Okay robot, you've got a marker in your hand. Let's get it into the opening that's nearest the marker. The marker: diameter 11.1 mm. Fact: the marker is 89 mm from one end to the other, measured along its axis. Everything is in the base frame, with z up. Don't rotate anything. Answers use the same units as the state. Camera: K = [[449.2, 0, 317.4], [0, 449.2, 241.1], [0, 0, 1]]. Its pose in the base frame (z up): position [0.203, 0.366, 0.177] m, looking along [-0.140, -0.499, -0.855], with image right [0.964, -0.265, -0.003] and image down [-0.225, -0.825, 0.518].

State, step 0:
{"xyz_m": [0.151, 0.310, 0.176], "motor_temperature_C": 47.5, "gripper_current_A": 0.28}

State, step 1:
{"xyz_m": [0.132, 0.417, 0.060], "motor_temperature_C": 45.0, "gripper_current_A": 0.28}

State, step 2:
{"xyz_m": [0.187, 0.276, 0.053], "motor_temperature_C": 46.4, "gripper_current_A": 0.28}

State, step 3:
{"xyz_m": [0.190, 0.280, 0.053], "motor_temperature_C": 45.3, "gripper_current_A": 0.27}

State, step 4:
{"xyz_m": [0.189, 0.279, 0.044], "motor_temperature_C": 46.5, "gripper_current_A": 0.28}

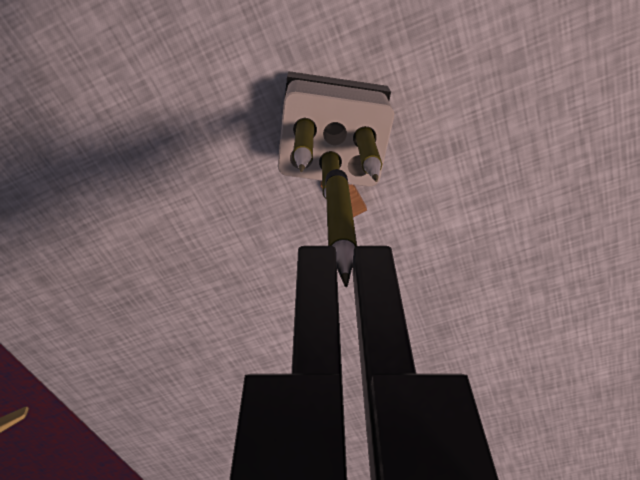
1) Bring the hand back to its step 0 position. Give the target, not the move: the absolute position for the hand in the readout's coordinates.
[0.151, 0.310, 0.176]
